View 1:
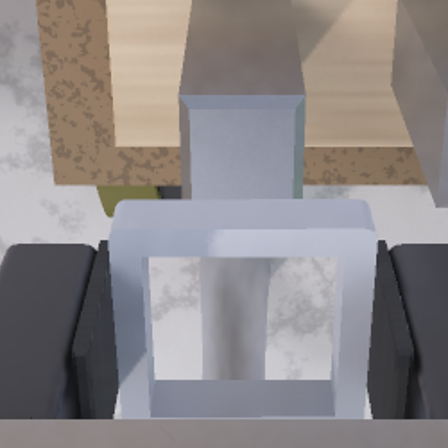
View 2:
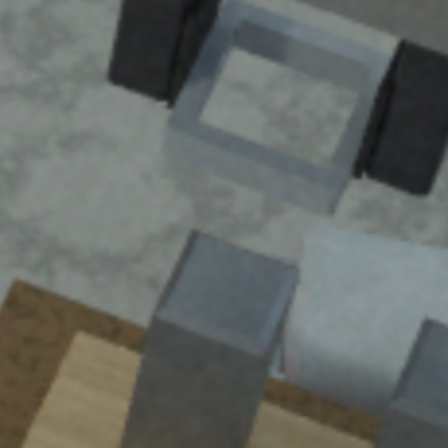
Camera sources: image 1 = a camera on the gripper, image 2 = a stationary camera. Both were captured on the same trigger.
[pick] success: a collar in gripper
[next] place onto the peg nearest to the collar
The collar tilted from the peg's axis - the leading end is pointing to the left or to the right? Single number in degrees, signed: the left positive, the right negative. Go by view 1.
0
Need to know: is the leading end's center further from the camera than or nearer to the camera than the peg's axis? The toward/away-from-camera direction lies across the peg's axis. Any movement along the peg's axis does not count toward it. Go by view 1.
nearer
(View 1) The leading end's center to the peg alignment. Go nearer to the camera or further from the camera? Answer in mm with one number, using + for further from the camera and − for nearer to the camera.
0.9
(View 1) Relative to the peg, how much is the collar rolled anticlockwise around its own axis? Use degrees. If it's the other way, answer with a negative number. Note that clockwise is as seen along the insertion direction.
0
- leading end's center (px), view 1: (242, 305)
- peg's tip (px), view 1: (242, 157)
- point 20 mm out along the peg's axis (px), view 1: (242, 220)
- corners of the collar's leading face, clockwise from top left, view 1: (114, 198), (370, 197), (356, 401), (128, 401)
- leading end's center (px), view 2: (275, 120)
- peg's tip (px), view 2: (228, 287)
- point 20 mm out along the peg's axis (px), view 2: (248, 213)
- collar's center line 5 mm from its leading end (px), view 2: (280, 100)
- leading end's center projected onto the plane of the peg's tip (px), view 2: (230, 282)
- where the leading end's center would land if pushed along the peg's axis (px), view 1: (241, 152)
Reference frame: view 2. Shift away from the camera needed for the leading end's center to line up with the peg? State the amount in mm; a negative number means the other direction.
-0.9
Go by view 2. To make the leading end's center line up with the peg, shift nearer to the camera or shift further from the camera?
nearer
